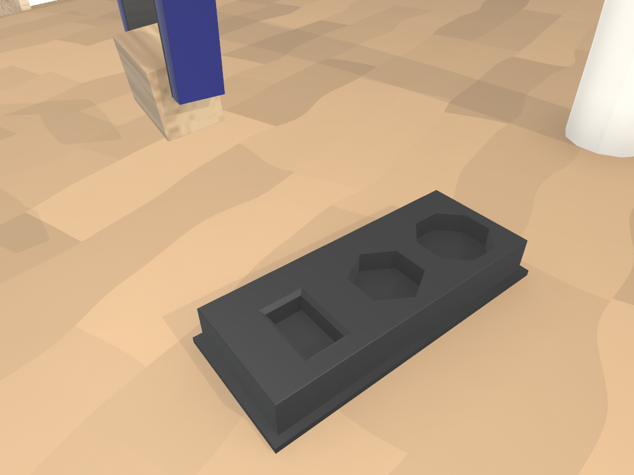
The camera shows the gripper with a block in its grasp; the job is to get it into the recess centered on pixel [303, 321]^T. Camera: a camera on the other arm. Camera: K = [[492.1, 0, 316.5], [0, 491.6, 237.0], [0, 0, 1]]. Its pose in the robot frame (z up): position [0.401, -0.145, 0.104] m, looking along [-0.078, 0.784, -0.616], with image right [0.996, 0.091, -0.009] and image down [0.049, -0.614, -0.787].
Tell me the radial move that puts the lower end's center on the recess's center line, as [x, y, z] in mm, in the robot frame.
[35.6, 1.2, 0.0]

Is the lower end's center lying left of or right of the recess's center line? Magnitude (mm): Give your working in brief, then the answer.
Lower end at (178, 110), recess at (303, 321)
Gap along the axis ≈ 91.7 mm
Pushed straight in, it lands at (218, 318)
Its miss has a component of 84.4 px left
Scale that way ≈ 2.44 px/mm
Offset = 84.4 / 2.44 = 34.6 mm
Final answer: 34.6 mm left

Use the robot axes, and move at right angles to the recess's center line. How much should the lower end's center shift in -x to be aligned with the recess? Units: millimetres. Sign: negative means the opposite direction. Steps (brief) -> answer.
Move right ≈ 34.6 mm, along [0.96, 0.26, 0.00]
Move away from the camera ≈ -8.2 mm, along [-0.26, 0.96, 0.00]
x: 34.6 × 0.96 + -8.2 × -0.26 = 35.3 mm
Final answer: -35.3

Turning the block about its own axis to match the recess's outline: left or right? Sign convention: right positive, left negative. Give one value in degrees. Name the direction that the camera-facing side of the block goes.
5

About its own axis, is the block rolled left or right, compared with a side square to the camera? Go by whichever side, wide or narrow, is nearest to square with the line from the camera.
Right

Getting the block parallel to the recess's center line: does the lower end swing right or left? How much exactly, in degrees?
4° left

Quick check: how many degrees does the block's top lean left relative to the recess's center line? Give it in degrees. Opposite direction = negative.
4

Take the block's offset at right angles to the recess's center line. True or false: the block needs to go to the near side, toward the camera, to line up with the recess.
True

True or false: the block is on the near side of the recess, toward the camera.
False

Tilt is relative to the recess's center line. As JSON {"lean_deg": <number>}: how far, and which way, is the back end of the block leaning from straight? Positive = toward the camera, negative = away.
{"lean_deg": 7}

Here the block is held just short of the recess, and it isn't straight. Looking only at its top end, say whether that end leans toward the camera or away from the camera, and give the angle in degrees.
Toward the camera, 7°

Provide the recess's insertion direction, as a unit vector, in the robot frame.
[0.00, 0.00, -1.00]

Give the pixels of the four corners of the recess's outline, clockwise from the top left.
(265, 311), (300, 292), (344, 333), (307, 356)

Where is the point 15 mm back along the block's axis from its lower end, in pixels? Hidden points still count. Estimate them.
(164, 62)

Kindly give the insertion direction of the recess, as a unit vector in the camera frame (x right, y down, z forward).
[0.01, 0.79, 0.62]

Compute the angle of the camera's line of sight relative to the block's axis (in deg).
61

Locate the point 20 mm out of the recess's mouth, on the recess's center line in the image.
(302, 286)
